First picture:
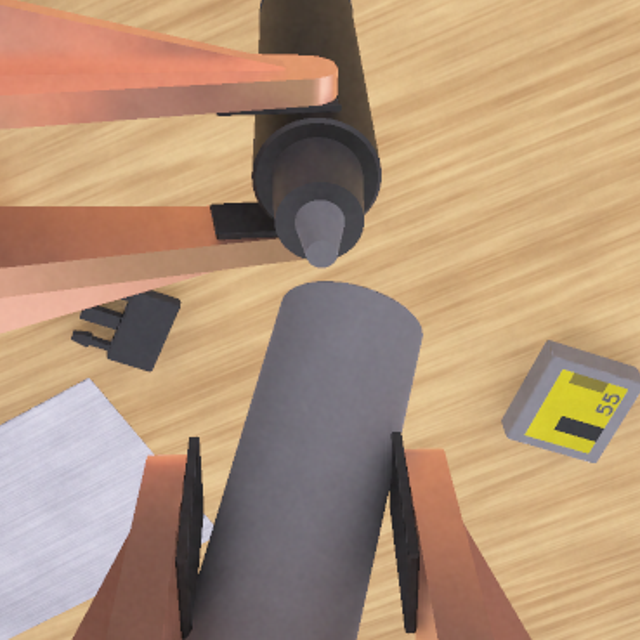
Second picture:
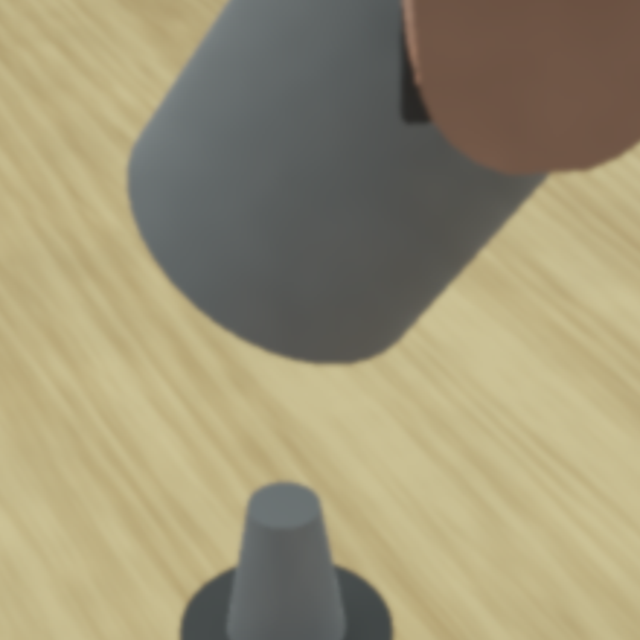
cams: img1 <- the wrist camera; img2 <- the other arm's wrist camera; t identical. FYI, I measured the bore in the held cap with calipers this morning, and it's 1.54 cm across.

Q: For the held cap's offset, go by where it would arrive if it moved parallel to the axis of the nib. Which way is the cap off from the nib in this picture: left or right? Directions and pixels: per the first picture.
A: right
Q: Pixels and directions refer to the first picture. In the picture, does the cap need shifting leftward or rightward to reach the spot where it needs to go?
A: It needs shifting leftward.
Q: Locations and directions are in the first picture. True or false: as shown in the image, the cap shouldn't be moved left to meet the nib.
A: False
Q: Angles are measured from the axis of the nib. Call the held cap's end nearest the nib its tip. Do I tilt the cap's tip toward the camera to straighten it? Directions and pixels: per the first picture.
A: No.
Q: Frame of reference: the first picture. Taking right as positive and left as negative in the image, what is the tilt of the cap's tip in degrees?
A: 18°
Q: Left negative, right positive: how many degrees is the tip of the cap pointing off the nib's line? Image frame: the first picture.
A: 18°
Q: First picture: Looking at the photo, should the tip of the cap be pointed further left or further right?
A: It should be pointed further left.
